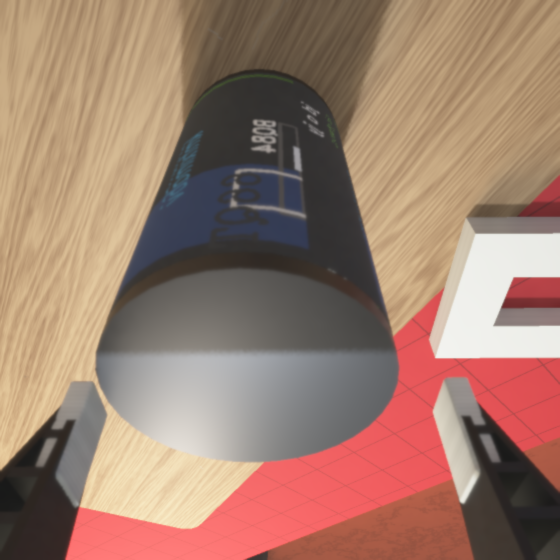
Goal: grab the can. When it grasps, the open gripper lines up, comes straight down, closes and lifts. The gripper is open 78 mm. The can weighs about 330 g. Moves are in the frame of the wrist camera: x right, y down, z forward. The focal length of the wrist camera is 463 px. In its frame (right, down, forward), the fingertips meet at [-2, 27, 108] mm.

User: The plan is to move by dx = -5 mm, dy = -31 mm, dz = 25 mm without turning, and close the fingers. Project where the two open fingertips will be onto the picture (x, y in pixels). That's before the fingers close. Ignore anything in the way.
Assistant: [119, 266] and [391, 263]

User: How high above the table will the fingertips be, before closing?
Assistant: 81 mm

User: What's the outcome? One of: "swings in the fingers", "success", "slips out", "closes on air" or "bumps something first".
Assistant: success

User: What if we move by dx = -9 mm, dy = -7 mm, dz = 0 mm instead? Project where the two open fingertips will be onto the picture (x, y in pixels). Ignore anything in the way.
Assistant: [61, 365] and [397, 362]

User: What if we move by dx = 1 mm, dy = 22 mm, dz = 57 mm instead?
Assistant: [165, 419] and [384, 417]

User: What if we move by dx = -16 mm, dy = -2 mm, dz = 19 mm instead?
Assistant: [69, 371] and [354, 368]

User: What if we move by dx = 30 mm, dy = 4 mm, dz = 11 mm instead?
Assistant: [236, 403] and [540, 400]

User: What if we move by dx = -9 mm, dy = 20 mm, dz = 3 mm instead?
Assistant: [68, 476] and [393, 473]

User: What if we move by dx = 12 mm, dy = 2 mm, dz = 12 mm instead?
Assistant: [164, 395] and [467, 392]
